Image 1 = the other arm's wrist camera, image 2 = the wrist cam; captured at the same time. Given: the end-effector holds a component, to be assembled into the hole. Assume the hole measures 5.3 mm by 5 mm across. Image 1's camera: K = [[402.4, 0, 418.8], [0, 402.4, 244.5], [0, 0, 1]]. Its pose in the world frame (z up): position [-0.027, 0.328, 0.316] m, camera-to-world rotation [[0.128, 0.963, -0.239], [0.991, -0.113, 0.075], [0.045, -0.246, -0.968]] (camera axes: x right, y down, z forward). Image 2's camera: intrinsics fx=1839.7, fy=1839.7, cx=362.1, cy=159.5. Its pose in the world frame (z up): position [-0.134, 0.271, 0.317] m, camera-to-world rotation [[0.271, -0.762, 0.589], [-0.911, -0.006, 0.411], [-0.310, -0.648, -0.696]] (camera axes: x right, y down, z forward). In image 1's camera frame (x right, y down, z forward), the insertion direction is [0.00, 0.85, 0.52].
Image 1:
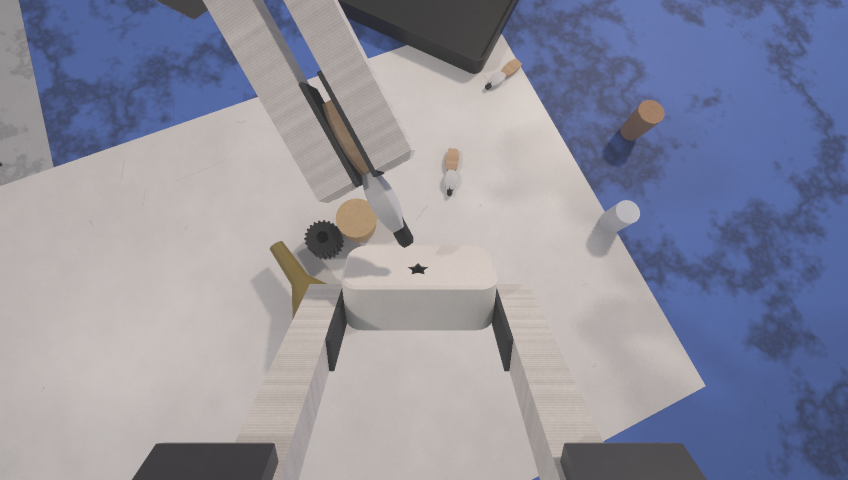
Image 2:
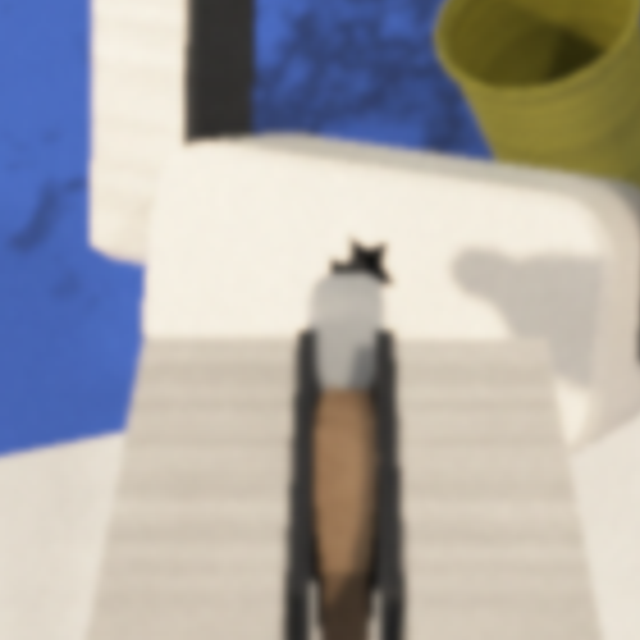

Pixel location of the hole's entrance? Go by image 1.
(418,269)

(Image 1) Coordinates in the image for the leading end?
(408,245)

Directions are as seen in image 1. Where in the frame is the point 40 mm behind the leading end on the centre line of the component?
(336,113)

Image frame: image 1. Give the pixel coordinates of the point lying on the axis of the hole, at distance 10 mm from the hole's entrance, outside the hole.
(417,239)

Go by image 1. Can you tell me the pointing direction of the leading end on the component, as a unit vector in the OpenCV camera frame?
[0.47, 0.87, 0.16]

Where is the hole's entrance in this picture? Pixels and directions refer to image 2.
(365,268)

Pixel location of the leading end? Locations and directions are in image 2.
(346,272)

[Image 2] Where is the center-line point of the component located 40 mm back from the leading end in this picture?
(345,589)

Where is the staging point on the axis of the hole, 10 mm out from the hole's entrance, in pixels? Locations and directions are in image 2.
(308,282)

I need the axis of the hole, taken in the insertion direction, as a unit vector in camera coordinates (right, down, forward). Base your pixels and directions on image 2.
[0.46, -0.07, 0.88]

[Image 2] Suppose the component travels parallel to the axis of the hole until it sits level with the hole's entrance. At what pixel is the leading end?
(395,260)

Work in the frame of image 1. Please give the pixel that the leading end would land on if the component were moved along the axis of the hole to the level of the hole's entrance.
(408,271)

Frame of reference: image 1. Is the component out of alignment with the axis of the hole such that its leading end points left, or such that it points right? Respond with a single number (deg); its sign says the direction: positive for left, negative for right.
-28

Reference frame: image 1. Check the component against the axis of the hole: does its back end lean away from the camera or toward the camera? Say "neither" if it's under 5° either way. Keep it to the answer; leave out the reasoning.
Away

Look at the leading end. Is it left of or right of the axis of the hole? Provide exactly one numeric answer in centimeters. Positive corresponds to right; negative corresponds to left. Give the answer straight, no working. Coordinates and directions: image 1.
-0.3

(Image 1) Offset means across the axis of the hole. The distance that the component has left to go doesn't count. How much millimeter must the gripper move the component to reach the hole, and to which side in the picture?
3 mm to the right

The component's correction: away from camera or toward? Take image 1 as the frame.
Away from the camera.

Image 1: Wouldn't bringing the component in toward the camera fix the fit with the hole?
No
